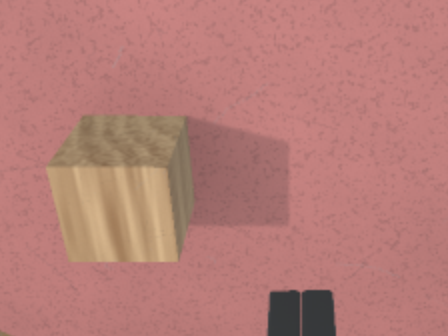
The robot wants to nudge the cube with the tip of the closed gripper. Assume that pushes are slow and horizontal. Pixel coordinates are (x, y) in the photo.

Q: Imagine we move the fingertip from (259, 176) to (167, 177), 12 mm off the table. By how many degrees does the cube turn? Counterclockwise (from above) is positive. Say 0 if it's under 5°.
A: 0

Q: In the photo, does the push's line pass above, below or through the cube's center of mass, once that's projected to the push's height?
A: Through it

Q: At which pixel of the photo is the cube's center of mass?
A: (129, 186)

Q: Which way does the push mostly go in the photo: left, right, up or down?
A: left
